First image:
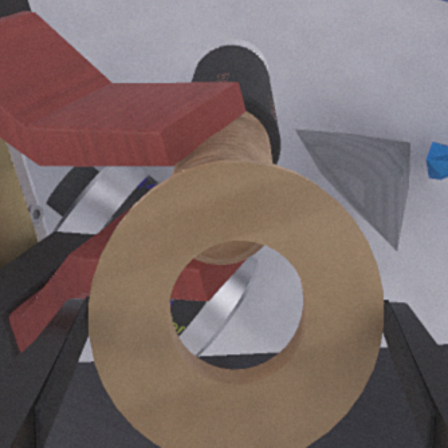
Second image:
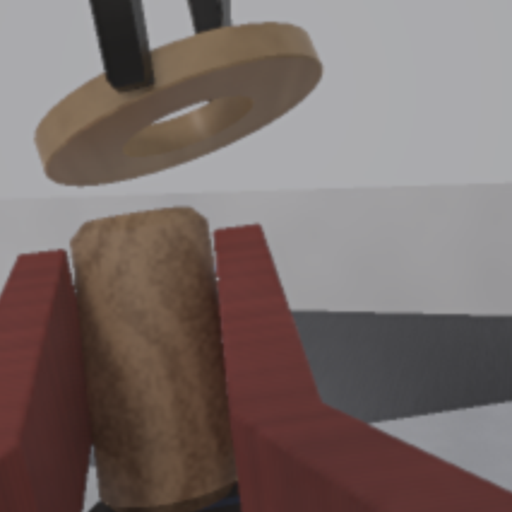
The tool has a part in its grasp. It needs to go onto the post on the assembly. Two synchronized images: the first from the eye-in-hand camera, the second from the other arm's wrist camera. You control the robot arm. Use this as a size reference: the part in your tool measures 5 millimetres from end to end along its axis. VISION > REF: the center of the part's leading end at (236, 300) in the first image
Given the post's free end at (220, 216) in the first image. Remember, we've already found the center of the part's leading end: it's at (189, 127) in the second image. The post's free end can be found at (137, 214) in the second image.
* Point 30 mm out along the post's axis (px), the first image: (209, 336)
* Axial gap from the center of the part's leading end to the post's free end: 10 mm
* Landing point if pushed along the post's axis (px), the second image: (200, 204)
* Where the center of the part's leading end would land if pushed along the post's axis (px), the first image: (237, 264)
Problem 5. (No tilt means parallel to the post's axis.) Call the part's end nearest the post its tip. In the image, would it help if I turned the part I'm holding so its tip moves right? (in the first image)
Yes
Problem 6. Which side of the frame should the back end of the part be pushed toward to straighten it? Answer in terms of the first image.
Left
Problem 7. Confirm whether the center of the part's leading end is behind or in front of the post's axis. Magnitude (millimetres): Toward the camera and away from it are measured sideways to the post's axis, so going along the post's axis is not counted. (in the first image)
8 mm behind
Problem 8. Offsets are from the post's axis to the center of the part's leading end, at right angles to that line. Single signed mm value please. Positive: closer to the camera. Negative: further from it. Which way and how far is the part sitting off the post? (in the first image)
-8
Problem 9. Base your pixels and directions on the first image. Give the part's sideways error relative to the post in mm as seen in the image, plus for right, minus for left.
+3 mm
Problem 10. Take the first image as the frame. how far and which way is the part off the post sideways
3 mm right
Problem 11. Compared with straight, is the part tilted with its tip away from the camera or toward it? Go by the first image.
It's tilted with its tip away from the camera.
